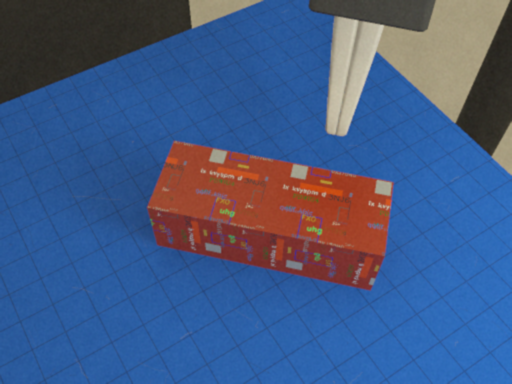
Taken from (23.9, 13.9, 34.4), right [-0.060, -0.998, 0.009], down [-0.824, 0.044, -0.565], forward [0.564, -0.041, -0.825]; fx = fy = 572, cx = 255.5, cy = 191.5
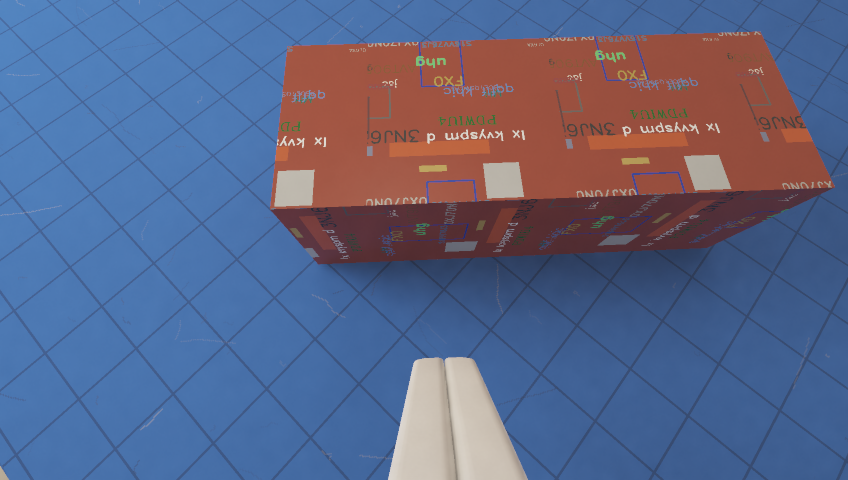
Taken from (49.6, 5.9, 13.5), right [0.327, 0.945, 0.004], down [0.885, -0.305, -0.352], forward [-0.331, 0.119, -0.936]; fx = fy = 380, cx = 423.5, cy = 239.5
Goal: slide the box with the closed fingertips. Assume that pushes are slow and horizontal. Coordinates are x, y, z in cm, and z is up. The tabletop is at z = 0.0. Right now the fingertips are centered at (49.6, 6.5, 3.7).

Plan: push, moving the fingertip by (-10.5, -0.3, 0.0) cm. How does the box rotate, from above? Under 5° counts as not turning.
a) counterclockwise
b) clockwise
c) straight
b

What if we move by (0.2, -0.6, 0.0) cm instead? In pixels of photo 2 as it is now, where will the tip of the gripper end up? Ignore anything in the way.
(423, 387)

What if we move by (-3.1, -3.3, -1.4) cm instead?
(302, 305)
